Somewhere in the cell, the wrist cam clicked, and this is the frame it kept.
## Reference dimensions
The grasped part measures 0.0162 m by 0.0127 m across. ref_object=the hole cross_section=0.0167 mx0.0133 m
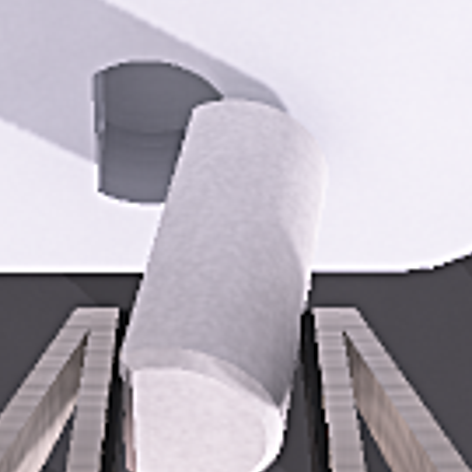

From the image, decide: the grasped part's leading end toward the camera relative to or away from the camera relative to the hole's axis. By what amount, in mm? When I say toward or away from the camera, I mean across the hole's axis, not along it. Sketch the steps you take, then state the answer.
Tip at [244, 162], hole at [147, 134]
Gap along the axis ≈ 0.8 mm
Pushed straight in, it lands at [244, 157]
Its miss has a component of 22.5 px away from the camera
Scale that way ≈ 8.51 px/mm
Offset = 22.5 / 8.51 = 2.6 mm
=> away, 2.6 mm
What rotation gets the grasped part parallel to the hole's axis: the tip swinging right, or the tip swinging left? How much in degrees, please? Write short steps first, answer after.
Tip at [244, 162]
30 mm back along its center line: [189, 387]
If it were straight, that would be at [253, 387]
The difference has a component of 63.9 px left
At about 12.53 px/mm, that's 63.9 / 12.53 = 5.1 mm
Its tail end leans asin(5.1 / 30) = 10° that way, so its tip points right
=> left, 10°
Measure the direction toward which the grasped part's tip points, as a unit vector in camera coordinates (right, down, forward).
[0.16, -0.57, 0.81]
